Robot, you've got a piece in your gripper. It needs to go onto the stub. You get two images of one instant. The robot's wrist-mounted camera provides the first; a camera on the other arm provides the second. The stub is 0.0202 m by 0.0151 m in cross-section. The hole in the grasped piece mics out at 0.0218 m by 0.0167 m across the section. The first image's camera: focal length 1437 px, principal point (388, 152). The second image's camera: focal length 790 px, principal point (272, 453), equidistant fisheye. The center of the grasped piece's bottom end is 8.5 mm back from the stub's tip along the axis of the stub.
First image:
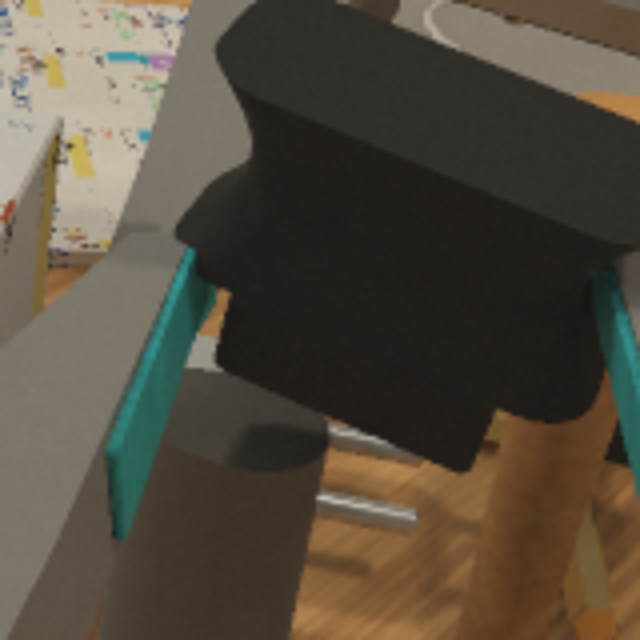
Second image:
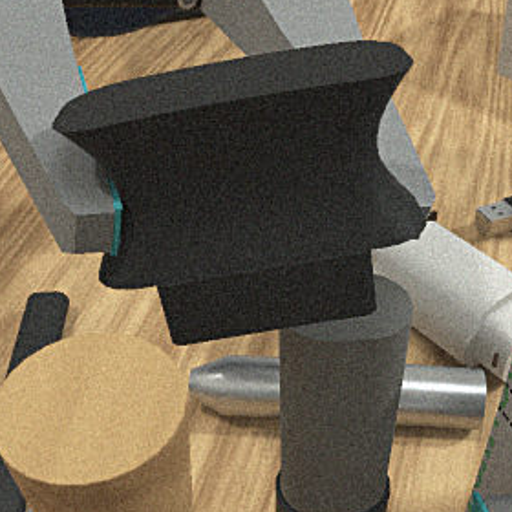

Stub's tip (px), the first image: (230, 417)
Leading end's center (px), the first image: (371, 354)
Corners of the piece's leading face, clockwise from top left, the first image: (289, 244), (520, 343), (467, 480), (207, 366)
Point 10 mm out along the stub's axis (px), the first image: (245, 330)
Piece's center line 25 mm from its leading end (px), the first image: (441, 154)
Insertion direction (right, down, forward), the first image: [-0.18, 0.91, 0.38]
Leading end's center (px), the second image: (270, 289)
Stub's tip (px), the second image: (346, 305)
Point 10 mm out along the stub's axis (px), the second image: (349, 252)
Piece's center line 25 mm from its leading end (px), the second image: (236, 115)
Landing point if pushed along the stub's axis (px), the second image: (271, 334)
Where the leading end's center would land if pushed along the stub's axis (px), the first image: (357, 425)
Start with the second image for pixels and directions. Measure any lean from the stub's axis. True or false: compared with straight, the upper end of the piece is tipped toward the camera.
False
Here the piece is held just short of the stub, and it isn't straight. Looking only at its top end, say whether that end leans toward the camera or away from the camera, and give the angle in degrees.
Away from the camera, 9.6°
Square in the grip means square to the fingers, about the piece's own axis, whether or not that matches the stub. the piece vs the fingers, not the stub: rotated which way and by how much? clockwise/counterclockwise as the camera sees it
clockwise, 17.1°
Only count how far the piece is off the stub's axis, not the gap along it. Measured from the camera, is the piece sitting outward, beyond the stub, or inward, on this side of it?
Inward
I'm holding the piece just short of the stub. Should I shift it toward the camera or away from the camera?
I should shift it away from the camera.
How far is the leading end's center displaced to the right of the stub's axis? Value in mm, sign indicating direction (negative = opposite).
-10.8
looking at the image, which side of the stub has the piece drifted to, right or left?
left
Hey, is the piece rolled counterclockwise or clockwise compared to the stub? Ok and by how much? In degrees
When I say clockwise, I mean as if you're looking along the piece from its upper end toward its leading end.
Clockwise, 1.3 degrees
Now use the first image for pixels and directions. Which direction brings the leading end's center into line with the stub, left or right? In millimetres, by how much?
Left, 12.5 mm
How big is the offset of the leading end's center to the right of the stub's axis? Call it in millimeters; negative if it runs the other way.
12.5
